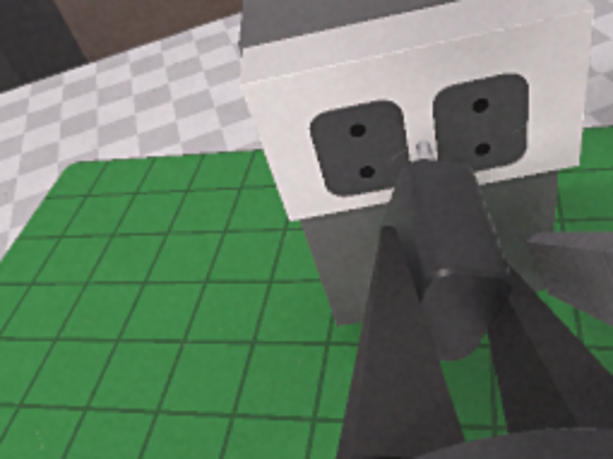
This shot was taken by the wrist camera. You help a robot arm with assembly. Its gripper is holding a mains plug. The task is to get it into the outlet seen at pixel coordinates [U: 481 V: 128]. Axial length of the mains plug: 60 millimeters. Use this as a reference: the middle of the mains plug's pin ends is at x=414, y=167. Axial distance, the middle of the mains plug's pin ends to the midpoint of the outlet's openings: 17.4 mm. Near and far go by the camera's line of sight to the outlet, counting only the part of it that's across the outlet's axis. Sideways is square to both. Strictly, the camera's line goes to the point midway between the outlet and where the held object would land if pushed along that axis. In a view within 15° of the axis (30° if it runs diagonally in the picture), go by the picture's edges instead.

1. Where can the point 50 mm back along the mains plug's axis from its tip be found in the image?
x=444, y=288

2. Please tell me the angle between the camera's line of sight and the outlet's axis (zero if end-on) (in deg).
39°

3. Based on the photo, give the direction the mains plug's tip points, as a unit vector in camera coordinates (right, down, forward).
[-0.07, -0.68, 0.73]

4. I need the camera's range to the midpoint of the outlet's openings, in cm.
21.3 cm

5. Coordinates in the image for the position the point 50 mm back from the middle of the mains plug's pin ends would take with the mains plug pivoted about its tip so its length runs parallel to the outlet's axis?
x=444, y=288

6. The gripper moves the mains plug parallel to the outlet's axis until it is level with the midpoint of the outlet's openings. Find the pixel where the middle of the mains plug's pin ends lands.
x=406, y=135

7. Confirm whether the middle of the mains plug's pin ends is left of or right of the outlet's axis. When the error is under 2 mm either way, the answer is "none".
left

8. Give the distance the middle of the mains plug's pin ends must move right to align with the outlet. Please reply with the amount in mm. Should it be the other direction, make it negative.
25.0

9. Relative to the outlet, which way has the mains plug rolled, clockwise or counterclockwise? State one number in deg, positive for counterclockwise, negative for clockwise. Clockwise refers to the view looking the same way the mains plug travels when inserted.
-23

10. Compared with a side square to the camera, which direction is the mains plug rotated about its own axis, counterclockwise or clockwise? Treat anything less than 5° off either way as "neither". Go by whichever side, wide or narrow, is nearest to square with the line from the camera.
clockwise

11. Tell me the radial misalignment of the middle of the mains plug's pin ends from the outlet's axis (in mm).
26.2 mm
